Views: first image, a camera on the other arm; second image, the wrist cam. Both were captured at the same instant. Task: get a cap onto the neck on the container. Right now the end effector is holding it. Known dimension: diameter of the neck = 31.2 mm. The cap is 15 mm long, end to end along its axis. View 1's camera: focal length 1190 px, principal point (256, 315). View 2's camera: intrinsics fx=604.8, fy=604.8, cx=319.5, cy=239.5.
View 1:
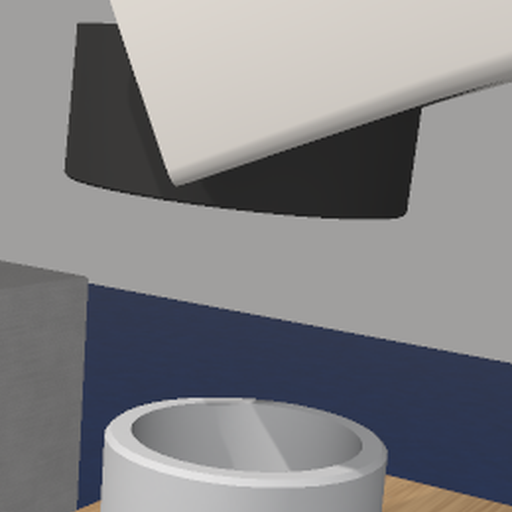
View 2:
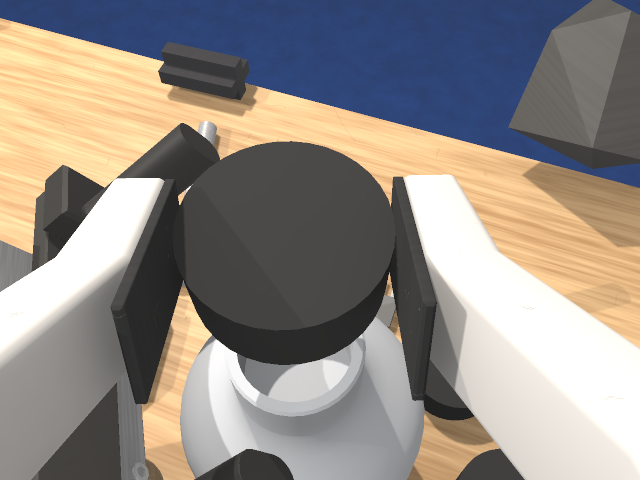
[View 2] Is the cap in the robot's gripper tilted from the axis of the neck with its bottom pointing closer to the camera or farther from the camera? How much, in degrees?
2° farther
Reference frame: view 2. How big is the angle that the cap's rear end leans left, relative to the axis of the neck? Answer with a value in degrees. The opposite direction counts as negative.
0
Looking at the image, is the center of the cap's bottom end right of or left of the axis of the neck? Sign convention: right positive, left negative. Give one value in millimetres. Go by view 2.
0
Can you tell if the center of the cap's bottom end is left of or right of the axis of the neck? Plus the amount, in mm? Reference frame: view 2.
0 mm
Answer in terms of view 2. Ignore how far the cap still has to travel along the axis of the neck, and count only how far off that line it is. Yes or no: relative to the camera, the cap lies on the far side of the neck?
Yes
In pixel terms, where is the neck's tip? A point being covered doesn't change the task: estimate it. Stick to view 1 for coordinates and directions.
(247, 434)
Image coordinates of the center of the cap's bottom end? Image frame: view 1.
(236, 193)
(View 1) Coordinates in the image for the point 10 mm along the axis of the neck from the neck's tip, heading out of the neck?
(253, 345)
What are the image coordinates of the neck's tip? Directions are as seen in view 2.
(294, 344)
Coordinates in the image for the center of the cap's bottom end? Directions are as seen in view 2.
(288, 271)
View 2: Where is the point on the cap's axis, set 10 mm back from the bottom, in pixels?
(285, 243)
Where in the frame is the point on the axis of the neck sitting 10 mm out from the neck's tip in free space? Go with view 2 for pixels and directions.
(292, 325)
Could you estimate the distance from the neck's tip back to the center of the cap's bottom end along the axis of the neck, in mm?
26
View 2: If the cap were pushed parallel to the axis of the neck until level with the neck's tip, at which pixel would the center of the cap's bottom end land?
(295, 331)
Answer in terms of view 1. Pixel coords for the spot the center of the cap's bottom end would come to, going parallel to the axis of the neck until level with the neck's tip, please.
(219, 430)
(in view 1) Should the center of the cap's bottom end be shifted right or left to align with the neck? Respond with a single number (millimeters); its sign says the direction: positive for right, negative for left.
3
